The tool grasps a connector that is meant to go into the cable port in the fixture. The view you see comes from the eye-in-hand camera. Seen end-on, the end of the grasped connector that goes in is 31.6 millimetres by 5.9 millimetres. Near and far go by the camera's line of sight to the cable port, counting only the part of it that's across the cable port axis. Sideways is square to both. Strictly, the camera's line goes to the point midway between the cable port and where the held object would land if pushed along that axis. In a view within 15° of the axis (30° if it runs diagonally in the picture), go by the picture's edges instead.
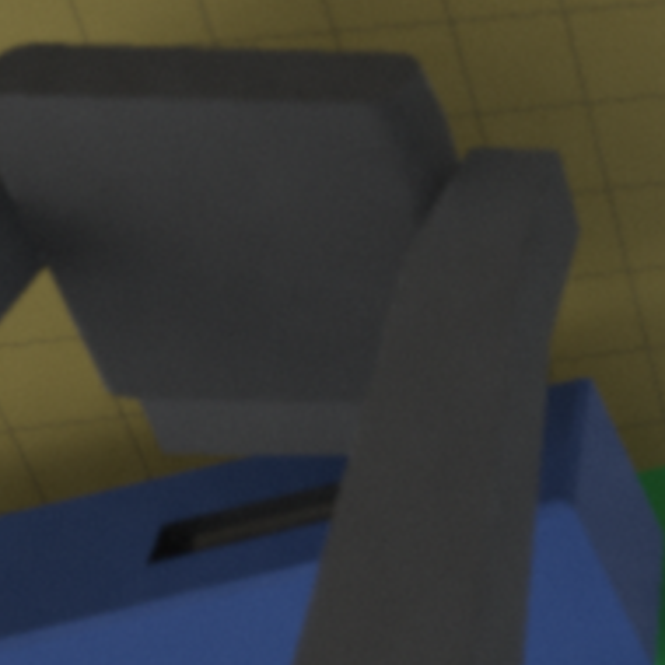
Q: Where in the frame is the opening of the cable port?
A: x=322, y=503
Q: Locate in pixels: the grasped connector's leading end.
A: x=342, y=436
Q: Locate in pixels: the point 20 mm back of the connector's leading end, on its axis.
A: x=281, y=282
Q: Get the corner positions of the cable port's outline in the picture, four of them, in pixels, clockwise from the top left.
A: x=161, y=523, x=491, y=444, x=484, y=482, x=145, y=565
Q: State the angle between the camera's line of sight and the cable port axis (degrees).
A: 57
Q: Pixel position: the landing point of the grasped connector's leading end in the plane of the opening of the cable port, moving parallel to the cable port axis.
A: x=364, y=475
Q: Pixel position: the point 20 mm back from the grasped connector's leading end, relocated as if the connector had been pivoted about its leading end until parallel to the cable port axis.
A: x=251, y=277
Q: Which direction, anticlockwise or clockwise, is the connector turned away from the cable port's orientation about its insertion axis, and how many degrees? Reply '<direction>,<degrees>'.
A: clockwise,13
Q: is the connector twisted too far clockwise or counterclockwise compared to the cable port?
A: clockwise
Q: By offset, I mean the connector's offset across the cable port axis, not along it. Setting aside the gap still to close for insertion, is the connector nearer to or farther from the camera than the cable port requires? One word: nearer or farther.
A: farther
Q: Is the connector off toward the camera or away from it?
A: away
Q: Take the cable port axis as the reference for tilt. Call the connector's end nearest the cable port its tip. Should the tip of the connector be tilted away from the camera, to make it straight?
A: No
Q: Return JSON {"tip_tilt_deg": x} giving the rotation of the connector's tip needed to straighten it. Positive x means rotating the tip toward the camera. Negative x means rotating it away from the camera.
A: {"tip_tilt_deg": 8}
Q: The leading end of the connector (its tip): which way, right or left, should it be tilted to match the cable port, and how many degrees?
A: Right, 6°
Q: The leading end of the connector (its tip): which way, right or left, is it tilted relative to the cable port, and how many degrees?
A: Left, 6°
